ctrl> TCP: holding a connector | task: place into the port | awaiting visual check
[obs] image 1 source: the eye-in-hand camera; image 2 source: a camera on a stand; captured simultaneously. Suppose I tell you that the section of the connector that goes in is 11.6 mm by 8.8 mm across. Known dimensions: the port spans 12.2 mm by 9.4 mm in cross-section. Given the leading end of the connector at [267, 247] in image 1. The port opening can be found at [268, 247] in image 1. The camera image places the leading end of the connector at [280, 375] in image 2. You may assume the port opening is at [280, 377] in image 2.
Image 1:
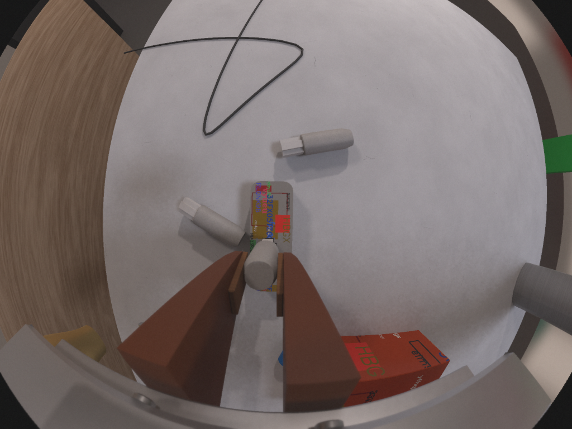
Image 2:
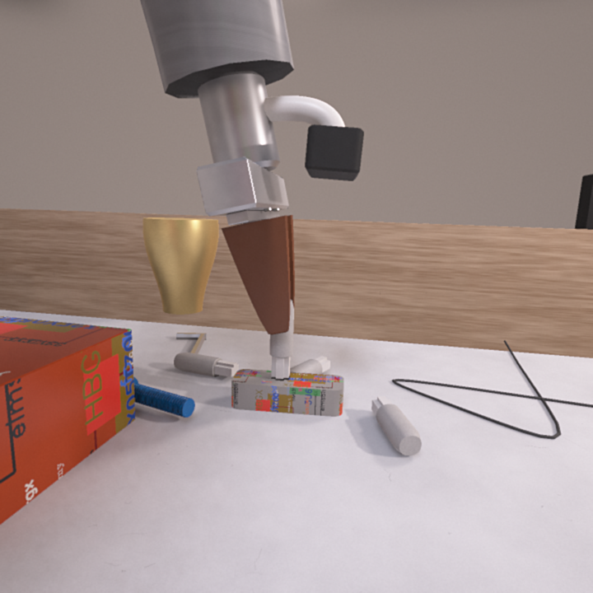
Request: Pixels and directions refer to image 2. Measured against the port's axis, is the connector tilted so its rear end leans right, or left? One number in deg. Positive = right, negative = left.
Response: 0
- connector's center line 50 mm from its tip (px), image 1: [259, 274]
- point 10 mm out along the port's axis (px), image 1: [266, 250]
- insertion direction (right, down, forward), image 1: [-0.02, -0.05, 1.00]
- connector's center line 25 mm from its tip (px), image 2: [281, 340]
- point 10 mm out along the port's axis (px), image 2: [281, 363]
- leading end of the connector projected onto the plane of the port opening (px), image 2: [280, 377]
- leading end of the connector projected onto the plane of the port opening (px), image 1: [268, 247]
